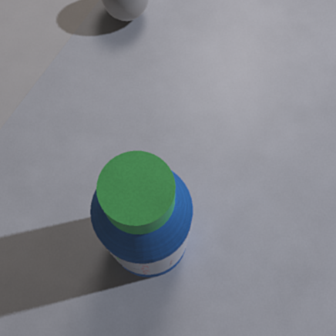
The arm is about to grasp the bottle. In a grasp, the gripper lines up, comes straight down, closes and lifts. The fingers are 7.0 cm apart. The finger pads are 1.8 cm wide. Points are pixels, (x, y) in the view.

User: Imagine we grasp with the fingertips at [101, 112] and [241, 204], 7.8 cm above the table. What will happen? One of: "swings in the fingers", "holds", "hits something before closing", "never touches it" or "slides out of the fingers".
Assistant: slides out of the fingers
